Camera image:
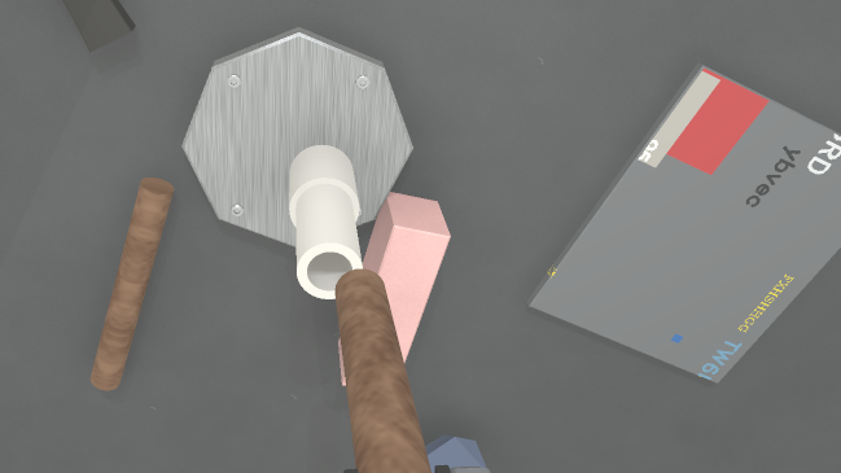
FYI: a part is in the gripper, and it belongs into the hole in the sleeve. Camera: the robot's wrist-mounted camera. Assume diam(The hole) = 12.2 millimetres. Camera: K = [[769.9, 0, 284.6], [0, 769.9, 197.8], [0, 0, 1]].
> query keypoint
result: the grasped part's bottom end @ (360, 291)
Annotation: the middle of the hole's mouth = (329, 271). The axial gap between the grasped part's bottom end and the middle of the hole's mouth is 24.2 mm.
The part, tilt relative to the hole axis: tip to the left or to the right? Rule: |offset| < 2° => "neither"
neither
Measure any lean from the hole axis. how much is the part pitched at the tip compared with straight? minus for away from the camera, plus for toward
-4.8°
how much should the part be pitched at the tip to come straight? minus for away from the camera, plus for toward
+4.8°
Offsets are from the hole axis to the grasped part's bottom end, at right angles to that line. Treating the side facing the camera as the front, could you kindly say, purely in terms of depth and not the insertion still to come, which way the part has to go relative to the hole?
Toward the back
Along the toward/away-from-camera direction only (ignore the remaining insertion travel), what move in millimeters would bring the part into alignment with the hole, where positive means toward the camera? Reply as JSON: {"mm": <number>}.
{"mm": -9}
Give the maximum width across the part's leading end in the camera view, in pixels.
51
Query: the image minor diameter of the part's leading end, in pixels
44
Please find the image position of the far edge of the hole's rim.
(332, 290)
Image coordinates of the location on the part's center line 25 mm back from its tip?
(371, 350)
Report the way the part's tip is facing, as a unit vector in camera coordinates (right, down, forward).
[0.00, -0.37, 0.93]
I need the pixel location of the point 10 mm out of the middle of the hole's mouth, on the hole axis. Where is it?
(331, 292)
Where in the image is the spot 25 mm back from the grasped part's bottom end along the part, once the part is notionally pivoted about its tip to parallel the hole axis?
(370, 359)
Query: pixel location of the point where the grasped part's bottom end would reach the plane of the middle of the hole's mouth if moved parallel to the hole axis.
(352, 239)
